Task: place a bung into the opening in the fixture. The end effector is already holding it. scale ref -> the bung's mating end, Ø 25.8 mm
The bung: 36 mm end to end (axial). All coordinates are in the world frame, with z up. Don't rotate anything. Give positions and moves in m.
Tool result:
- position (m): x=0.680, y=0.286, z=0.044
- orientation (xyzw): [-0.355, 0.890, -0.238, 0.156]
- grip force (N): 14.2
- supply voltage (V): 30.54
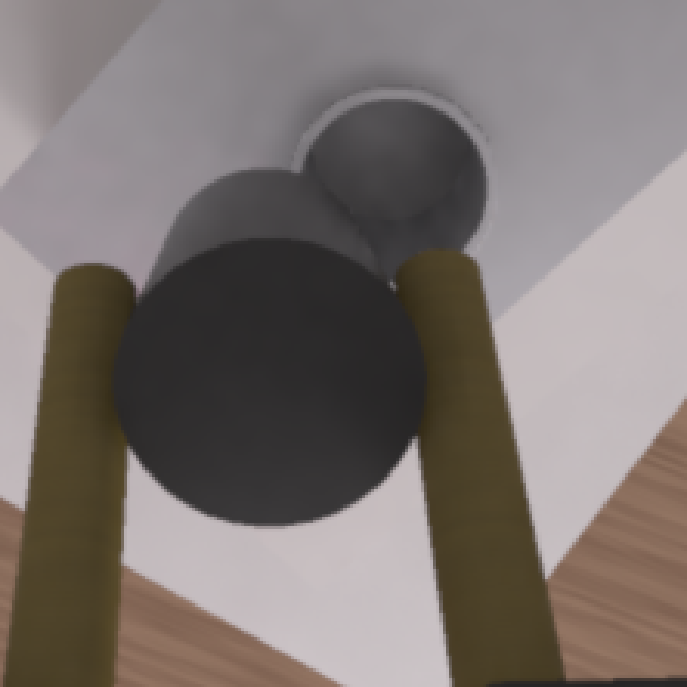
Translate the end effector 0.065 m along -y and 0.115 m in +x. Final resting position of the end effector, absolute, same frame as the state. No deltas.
x=0.795, y=0.221, z=0.044
